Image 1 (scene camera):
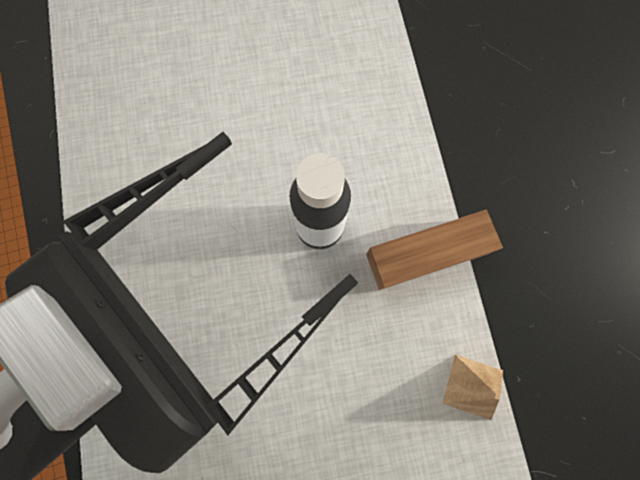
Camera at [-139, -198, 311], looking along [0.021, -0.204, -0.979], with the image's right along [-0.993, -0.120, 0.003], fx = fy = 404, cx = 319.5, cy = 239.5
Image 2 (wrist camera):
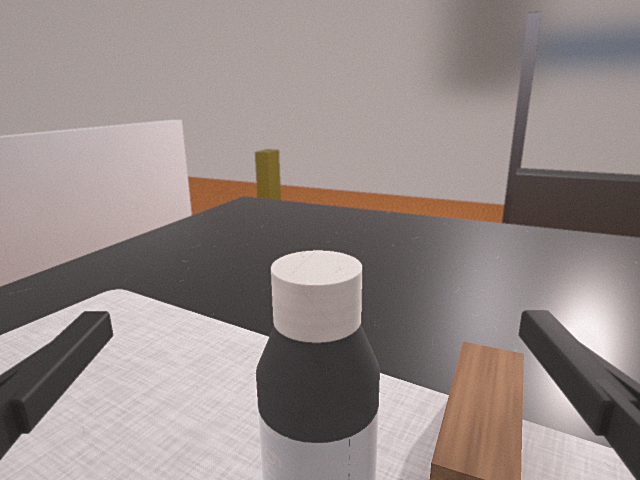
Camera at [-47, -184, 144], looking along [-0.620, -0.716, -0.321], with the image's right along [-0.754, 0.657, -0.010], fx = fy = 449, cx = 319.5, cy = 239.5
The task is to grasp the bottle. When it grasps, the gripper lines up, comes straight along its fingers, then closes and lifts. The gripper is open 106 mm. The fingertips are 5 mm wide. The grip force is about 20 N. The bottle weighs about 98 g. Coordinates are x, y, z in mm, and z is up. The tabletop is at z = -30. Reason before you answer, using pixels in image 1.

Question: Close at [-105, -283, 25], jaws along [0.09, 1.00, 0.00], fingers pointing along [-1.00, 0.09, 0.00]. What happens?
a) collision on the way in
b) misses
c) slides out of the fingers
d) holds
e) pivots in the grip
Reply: Open fingertips: [269, 273] and [301, 138]
Their height above the table: 55 mm
Way in: clear.
Between the pads: nothing. They close 5 mm short of it.
Answer: b
